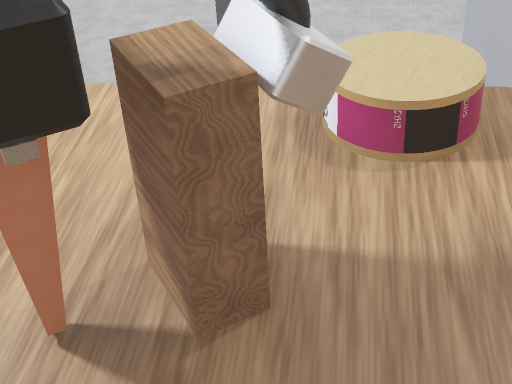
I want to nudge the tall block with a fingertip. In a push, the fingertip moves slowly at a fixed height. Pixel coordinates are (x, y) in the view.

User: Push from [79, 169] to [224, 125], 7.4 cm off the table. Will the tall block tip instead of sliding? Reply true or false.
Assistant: true
